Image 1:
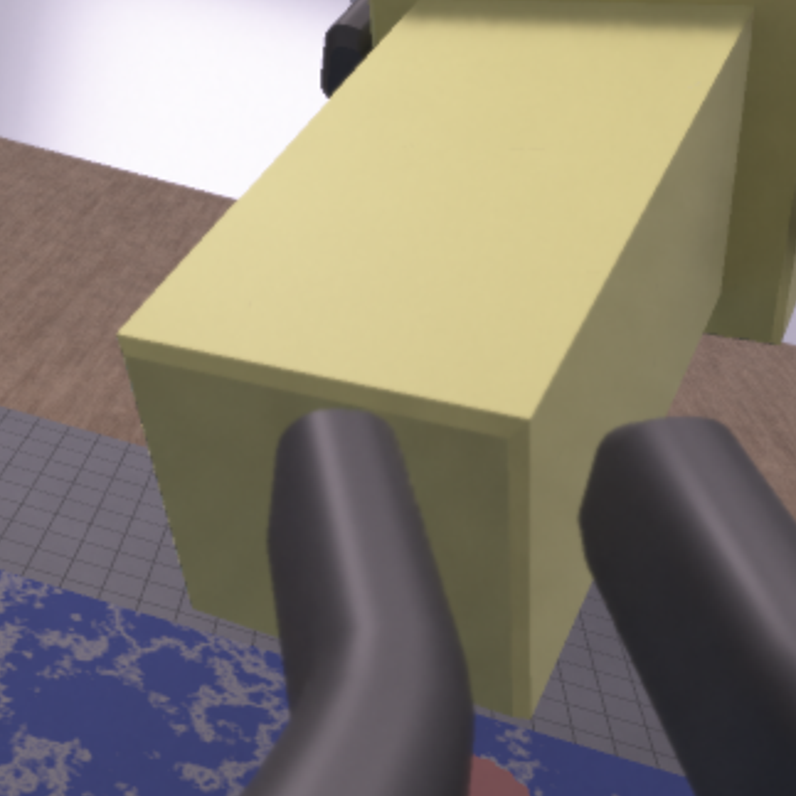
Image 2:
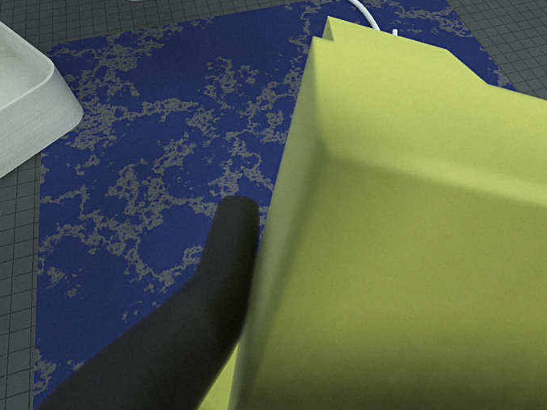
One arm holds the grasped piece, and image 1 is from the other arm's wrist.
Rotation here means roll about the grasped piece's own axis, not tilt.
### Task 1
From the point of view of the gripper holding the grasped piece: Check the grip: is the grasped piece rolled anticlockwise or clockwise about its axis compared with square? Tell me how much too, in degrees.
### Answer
clockwise, 13 degrees
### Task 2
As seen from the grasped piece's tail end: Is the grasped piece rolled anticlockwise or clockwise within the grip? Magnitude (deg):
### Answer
clockwise, 13 degrees
